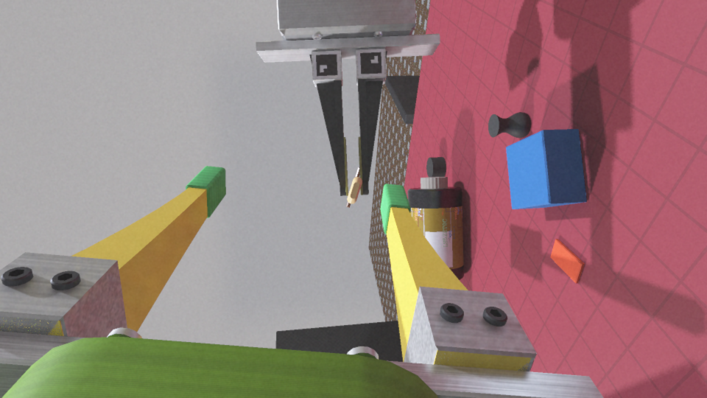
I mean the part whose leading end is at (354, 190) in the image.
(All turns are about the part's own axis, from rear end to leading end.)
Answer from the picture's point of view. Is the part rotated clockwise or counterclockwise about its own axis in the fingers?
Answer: Clockwise
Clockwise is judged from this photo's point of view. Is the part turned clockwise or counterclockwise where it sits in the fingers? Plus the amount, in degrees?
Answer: Clockwise, 20°
